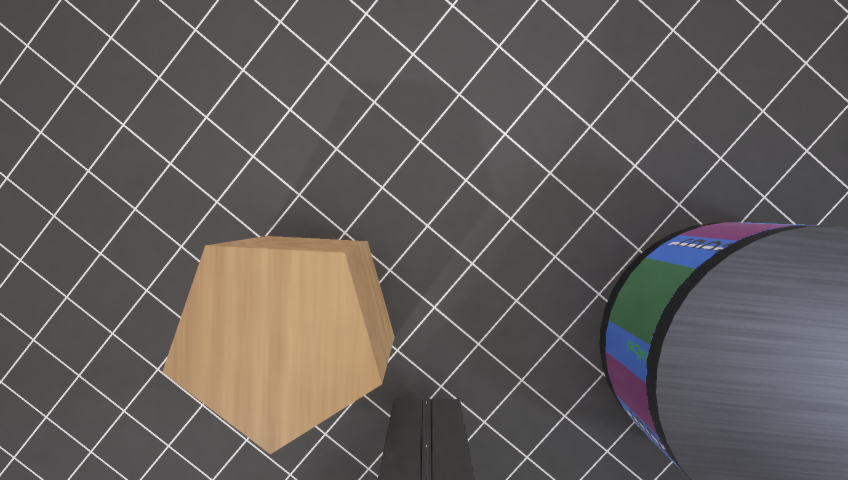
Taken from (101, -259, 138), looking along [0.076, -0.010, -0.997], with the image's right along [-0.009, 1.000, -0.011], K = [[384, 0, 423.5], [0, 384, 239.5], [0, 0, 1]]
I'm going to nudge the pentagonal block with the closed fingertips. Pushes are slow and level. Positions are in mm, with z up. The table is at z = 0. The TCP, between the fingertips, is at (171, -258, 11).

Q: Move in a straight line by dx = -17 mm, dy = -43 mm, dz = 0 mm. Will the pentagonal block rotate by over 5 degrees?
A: Yes

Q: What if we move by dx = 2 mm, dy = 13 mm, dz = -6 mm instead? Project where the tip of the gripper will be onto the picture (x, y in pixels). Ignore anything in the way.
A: (462, 412)
